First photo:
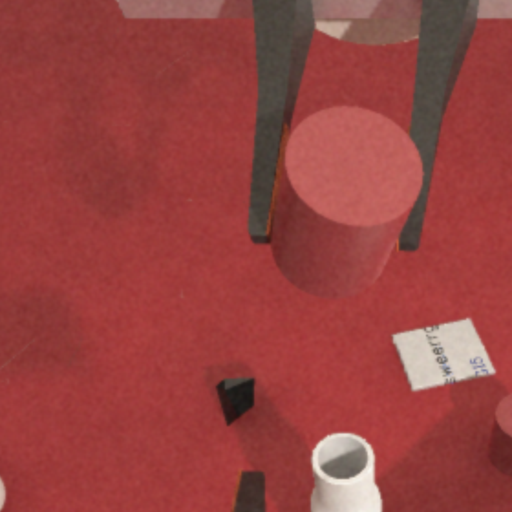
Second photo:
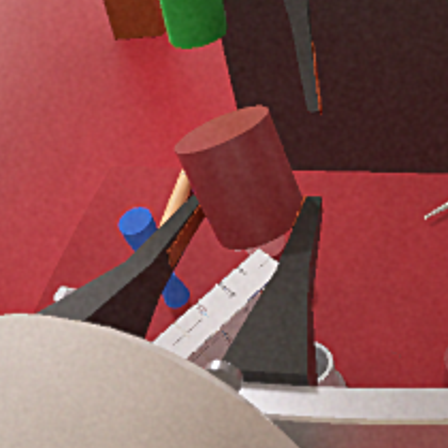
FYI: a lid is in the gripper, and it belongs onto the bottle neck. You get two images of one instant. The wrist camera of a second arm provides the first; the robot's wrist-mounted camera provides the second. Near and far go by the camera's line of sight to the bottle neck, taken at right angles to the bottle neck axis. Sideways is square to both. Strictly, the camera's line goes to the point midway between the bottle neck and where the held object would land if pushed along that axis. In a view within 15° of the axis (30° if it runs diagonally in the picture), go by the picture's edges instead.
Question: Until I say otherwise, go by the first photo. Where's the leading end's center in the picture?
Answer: (328, 246)
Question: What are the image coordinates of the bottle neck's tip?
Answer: (342, 457)
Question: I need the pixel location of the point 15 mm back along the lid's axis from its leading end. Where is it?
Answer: (342, 205)
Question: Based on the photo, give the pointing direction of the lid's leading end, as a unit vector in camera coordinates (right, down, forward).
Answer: [-0.14, 0.29, 0.95]
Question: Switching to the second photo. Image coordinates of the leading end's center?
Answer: (261, 221)
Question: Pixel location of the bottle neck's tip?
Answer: (308, 362)
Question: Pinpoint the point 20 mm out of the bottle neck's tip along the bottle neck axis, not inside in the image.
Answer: (299, 338)
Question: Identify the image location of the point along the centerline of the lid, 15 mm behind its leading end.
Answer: (239, 172)
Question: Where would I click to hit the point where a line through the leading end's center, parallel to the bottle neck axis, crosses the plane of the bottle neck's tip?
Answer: (308, 362)
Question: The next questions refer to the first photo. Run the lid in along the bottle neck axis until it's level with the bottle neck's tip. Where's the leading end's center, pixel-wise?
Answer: (342, 457)
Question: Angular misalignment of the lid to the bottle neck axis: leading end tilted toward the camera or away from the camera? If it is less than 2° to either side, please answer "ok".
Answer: Away
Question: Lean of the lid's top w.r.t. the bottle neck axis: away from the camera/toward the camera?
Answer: Toward
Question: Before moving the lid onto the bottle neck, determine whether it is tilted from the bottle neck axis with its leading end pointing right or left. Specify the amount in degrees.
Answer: 12° left
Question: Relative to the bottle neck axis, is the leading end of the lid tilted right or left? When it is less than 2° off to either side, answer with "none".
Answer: Left
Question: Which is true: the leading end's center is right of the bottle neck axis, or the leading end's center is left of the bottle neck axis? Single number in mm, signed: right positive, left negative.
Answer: 0
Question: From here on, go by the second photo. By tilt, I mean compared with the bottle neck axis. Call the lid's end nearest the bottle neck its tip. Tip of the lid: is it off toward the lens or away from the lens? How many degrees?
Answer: Toward the lens, 21°
